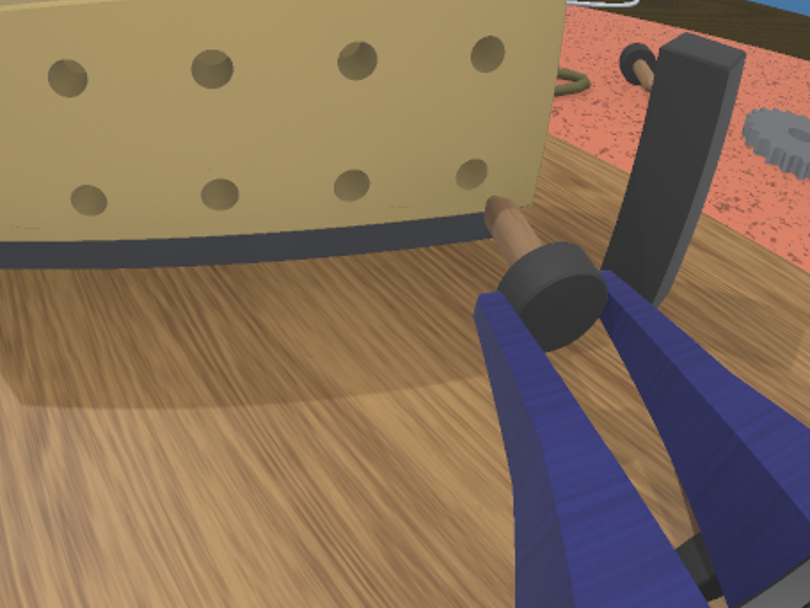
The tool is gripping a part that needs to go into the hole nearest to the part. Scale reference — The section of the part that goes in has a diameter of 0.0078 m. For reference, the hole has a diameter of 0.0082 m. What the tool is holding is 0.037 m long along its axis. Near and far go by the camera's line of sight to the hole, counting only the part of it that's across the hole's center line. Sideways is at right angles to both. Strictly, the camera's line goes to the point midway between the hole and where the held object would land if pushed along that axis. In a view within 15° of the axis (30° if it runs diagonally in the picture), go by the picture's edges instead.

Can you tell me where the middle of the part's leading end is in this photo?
[492, 202]

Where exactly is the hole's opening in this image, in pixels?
[472, 174]

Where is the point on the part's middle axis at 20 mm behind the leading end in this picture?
[527, 257]

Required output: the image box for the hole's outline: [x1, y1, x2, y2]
[455, 158, 487, 189]

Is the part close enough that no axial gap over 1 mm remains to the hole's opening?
No

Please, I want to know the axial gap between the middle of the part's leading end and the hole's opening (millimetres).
8.6

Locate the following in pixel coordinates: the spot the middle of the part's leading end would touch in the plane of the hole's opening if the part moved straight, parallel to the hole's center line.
[478, 182]

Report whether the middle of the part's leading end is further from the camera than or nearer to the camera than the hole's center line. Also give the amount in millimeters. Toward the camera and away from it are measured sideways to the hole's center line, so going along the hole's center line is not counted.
3.0 mm further

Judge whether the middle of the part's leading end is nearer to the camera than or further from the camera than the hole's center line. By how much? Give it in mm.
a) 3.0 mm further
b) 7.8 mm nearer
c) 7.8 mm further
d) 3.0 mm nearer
a

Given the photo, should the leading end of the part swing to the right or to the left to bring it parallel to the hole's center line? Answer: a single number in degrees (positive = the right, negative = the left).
-2
